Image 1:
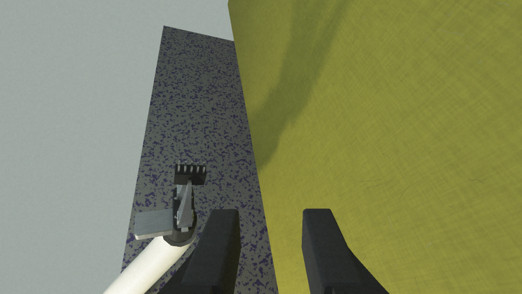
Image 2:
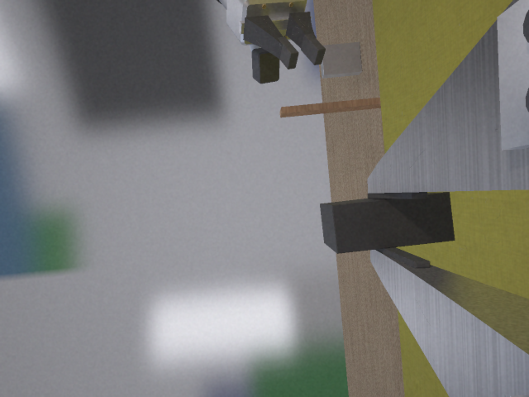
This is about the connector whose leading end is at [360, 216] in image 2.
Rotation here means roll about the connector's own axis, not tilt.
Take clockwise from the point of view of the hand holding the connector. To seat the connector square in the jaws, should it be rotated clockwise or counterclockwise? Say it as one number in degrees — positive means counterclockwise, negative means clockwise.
-4.2
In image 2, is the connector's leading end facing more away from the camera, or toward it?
away
